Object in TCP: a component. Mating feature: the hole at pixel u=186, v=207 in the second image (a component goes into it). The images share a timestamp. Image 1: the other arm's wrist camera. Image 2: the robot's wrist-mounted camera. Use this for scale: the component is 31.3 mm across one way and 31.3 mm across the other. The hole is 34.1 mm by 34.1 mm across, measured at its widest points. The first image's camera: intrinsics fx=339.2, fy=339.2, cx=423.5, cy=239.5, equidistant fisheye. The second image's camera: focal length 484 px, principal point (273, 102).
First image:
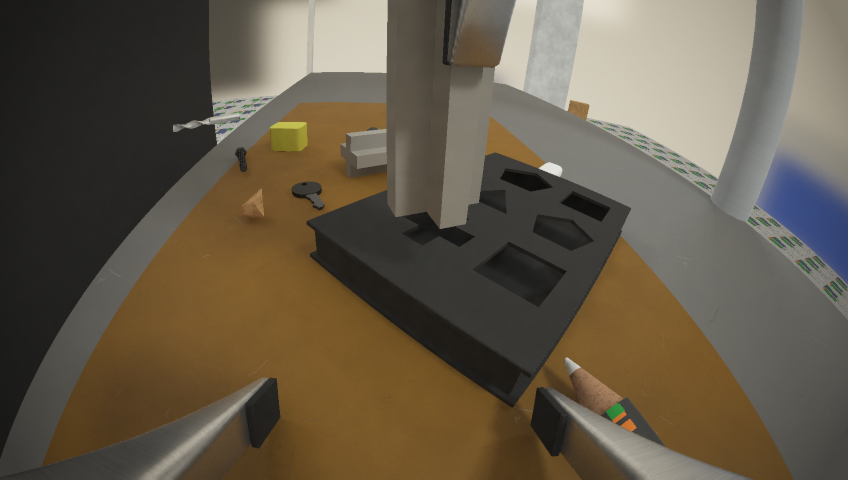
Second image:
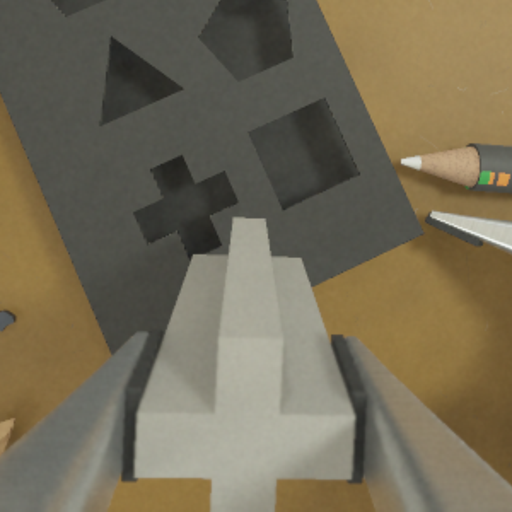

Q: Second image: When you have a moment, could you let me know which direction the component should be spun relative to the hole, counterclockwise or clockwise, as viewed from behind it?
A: Counterclockwise

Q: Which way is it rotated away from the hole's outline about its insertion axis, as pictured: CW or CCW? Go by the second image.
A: CW

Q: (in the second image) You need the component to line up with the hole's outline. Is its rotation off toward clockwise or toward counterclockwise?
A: It's off toward clockwise.

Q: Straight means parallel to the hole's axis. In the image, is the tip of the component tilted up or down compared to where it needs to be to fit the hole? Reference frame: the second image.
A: up

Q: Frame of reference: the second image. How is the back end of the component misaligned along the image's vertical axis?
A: Tilted down

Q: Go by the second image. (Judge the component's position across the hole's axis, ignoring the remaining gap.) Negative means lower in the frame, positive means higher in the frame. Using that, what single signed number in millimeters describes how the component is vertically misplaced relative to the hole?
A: -15.0 mm

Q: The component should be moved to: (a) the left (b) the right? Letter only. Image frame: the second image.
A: a

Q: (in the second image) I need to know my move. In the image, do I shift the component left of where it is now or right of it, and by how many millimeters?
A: Left of it, 21.2 mm

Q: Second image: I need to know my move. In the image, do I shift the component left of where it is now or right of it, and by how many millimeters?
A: Left of it, 21.2 mm
